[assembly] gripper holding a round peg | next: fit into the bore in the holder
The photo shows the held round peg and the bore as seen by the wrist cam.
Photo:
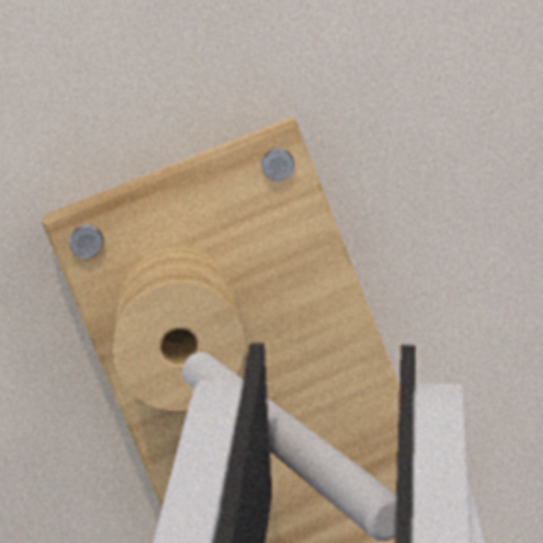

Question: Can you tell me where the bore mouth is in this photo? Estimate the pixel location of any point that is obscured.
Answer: [179, 346]
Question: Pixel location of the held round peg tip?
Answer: [197, 368]
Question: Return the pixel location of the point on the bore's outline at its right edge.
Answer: [198, 345]
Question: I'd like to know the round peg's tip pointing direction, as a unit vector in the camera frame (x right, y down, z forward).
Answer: [-0.48, -0.07, 0.87]
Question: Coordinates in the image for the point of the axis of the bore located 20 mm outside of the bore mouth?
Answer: [181, 386]
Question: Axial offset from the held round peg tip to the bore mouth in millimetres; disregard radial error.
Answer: Unclear when looking along the axis: probably 2 to 23 mm. A side view would help.
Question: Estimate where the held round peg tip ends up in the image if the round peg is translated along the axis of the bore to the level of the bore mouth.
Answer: [194, 334]
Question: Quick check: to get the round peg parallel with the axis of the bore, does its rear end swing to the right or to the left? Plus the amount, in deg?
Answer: Left, 17°
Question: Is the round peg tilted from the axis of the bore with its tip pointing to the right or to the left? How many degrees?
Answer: Left, 17°
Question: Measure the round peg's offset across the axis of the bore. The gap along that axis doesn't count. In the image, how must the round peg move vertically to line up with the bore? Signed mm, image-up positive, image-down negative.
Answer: -2 mm
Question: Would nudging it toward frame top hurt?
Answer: Yes
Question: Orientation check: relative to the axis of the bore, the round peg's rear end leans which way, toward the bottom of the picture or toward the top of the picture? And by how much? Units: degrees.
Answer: Down, 1°
